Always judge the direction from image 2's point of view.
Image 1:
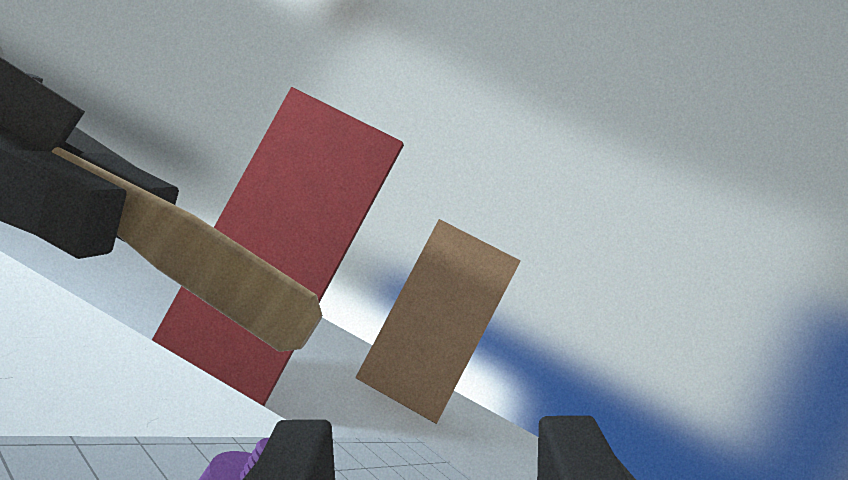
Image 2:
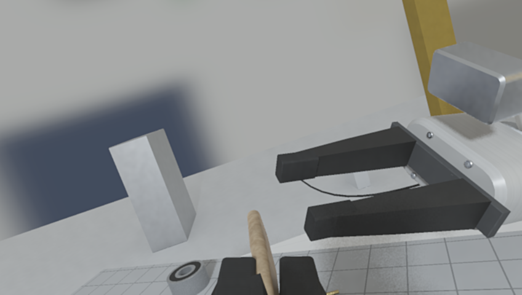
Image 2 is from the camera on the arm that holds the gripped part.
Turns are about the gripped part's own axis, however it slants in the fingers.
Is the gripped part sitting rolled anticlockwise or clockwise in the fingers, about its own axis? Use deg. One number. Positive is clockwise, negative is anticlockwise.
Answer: -18

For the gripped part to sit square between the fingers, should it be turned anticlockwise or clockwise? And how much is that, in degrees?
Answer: 18° clockwise
